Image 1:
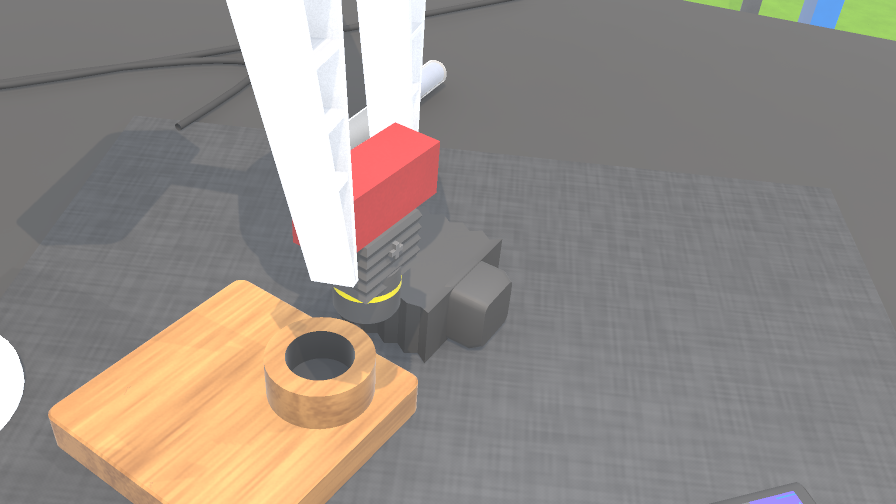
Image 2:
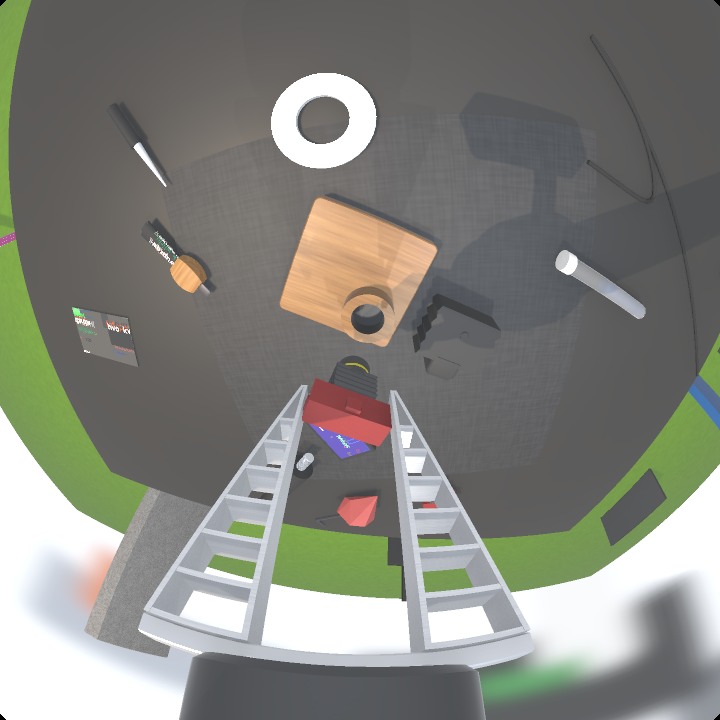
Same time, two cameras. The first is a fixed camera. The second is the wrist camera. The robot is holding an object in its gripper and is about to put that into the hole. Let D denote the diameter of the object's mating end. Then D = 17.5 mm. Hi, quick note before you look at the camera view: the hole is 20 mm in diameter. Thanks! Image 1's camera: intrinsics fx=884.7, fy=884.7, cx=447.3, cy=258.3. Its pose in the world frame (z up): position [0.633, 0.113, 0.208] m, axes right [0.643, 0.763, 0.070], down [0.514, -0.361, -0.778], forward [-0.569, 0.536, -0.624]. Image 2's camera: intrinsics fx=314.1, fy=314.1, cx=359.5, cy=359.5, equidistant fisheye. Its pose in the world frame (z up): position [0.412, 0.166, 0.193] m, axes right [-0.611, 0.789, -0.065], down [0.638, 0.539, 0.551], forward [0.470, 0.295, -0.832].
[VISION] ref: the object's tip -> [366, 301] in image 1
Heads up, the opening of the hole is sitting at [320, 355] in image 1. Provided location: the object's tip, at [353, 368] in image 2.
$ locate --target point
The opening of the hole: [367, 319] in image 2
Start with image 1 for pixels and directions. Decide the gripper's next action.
Move the object 12.6 mm left and 10.3 mm to the far side. Then slide it straight in.
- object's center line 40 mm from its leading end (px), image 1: [368, 171]
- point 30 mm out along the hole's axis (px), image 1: [317, 274]
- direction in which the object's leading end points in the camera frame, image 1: [-0.07, 0.78, 0.62]
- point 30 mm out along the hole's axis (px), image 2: [365, 345]
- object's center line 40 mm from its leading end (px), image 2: [346, 421]
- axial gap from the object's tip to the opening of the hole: 29.2 mm
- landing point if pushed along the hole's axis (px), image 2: [357, 341]
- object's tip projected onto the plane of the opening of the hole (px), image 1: [365, 380]
